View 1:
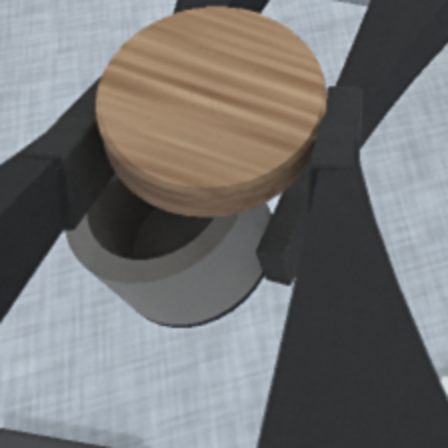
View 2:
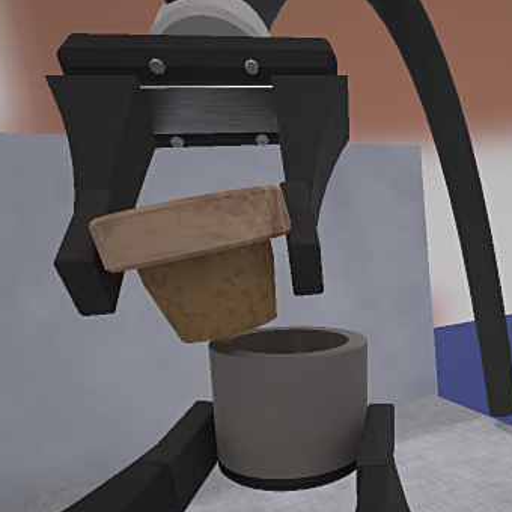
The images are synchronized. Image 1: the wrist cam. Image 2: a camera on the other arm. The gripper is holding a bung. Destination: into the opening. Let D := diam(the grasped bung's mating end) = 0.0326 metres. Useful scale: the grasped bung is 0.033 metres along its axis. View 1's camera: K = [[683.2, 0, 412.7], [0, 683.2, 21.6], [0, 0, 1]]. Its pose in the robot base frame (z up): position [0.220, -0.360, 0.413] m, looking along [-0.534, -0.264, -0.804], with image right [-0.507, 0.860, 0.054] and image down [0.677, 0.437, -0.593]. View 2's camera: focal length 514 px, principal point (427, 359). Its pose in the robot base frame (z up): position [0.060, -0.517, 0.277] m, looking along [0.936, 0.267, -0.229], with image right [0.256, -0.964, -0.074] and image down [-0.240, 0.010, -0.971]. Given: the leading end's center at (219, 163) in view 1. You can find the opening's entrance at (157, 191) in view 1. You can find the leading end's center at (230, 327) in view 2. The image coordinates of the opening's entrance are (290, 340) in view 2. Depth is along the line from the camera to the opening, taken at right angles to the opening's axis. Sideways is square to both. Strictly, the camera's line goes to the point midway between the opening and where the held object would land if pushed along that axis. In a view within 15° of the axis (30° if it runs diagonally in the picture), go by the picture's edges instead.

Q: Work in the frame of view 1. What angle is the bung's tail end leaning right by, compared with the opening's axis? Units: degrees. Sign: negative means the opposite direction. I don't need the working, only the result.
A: 11
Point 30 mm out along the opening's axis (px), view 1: (110, 129)
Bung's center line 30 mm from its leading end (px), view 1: (216, 96)
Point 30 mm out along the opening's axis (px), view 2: (286, 233)
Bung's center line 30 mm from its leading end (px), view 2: (193, 214)
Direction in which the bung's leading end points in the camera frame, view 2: [0.20, 0.93, 0.31]
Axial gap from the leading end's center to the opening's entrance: 5.1 mm
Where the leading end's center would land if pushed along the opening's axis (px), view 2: (231, 345)
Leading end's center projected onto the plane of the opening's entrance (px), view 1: (224, 173)
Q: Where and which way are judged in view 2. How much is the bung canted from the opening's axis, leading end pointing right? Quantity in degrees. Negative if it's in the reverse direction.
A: 13
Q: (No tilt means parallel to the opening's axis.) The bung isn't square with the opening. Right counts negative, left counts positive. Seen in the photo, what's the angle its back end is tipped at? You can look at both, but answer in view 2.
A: 13°
